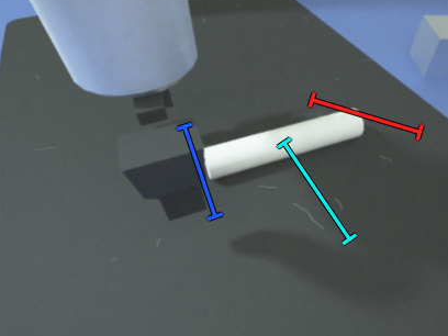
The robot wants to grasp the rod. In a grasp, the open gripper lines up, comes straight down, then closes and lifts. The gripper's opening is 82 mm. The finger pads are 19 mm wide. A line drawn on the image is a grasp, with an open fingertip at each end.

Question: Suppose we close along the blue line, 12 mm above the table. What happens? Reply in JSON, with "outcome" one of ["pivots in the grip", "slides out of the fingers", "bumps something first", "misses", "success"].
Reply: {"outcome": "success"}
